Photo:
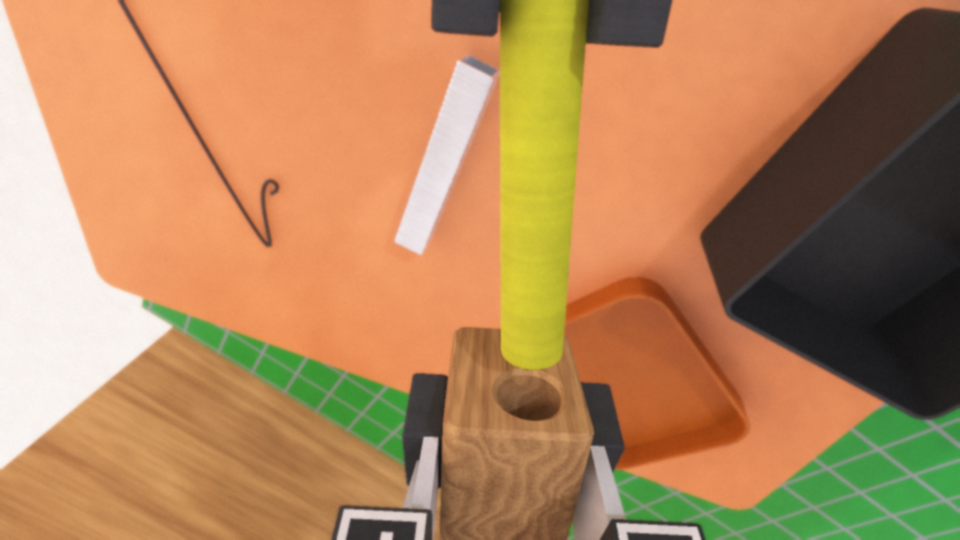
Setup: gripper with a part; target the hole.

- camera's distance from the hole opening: 10.8 cm
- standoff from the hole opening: 8 mm
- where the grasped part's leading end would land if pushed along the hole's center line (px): [527, 384]
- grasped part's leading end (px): [531, 356]
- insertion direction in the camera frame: [-0.06, 0.89, 0.46]
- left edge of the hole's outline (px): [497, 386]
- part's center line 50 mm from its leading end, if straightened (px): [564, 129]
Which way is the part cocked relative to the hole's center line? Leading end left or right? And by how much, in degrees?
right, 4.9°
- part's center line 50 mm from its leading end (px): [539, 129]
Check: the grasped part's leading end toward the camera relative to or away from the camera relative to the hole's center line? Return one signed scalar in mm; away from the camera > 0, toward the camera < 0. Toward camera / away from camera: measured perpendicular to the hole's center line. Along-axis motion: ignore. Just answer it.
3
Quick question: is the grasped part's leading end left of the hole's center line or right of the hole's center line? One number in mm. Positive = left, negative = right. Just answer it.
1
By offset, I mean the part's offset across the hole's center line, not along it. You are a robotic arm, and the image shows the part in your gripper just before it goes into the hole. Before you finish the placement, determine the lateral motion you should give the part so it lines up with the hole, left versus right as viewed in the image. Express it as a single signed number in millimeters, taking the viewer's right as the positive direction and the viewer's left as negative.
+1 mm
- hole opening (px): [529, 392]
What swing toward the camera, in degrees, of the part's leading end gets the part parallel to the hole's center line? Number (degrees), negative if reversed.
1.3
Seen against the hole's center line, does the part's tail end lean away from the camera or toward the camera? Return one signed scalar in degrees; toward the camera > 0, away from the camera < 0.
1.3
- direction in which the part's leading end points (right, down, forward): [0.02, 0.89, 0.46]
